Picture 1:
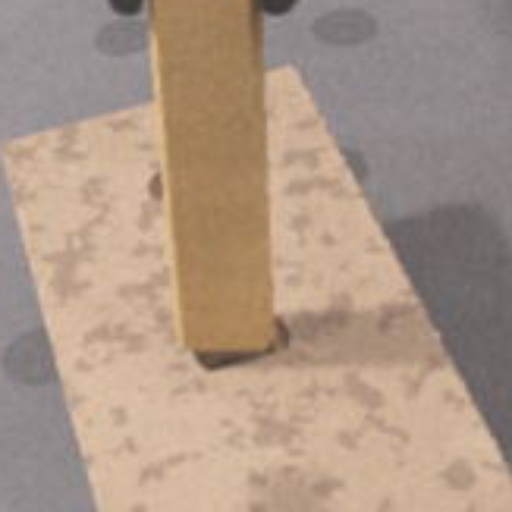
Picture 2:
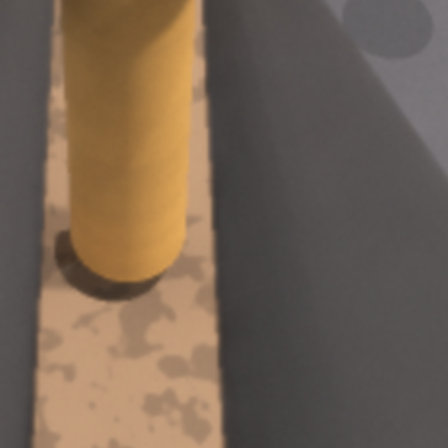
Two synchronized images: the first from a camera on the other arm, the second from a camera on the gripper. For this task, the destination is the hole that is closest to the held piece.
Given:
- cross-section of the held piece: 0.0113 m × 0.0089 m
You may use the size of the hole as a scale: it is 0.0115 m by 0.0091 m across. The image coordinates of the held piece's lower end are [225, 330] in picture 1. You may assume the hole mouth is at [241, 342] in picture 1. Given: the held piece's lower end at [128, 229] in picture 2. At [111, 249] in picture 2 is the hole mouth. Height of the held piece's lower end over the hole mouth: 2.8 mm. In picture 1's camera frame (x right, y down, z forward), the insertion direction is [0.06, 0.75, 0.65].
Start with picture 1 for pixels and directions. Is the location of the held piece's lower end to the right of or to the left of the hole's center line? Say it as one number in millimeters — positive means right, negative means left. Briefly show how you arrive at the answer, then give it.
Tip at [225, 330], hole at [241, 342]
Gap along the axis ≈ 2.8 mm
Pushed straight in, it lands at [229, 346]
Its miss has a component of 12.7 px left
Scale that way ≈ 8.6 px/mm
Offset = 12.7 / 8.6 = 1.5 mm
So: -1.5

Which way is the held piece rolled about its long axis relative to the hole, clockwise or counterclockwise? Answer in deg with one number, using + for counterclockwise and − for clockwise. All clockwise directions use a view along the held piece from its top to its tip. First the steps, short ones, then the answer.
Across its tip, its midline runs from [177, 329] to [274, 330]
Matched to the hole, that would run from [178, 340] to [272, 319]
So it's rolled about 19° clockwise
So: -19

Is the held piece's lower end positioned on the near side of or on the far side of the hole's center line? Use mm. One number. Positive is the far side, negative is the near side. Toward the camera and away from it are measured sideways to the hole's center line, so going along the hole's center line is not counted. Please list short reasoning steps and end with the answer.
Picture 1: tip at [225, 330], hole at [241, 342]
Picture 2: tip at [128, 229], hole at [111, 249]
Let g be the gap along the axis, d the offset away from picture 1's camera, and s the offset to the right in picture 1
s ≈ -1.5 mm
In picture 1 it looks 1.7 mm out along the axis: 0.71 g + 0.7 d = 1.7
In picture 2 it looks 2.2 mm out along the axis: 0.5 g - 0.82 d - 0.28 s = 2.2
Solving: g = 2.8 mm, d = -0.4 mm
So: -0.4
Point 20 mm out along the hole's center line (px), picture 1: [216, 212]
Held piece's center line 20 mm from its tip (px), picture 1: [216, 195]
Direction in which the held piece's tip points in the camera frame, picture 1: [-0.03, 0.77, 0.64]
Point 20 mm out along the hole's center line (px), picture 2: [129, 138]
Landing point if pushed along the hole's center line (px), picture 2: [125, 243]
